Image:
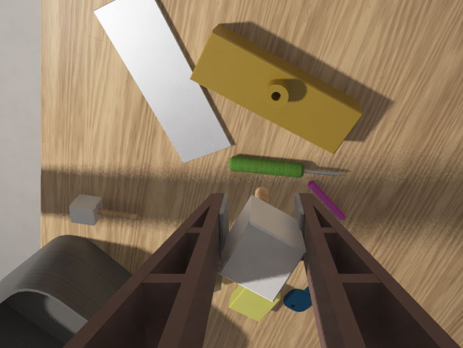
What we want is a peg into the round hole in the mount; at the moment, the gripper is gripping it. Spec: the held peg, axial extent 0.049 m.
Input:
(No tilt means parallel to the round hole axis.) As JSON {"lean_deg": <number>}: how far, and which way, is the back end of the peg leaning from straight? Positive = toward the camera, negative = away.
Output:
{"lean_deg": 16.3}
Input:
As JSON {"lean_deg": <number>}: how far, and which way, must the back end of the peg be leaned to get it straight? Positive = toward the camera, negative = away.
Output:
{"lean_deg": -16.3}
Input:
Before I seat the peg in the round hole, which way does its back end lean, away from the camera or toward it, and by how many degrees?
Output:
Toward the camera, by 16.3 degrees.
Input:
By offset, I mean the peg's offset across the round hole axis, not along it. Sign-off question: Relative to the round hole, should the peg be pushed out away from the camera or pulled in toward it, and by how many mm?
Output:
In toward the camera, 3.6 mm
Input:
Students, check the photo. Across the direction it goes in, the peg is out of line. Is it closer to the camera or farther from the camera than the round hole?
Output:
Farther
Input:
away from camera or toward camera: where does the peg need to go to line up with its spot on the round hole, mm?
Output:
toward camera, 3.6 mm
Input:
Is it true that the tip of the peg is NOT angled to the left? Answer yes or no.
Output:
no
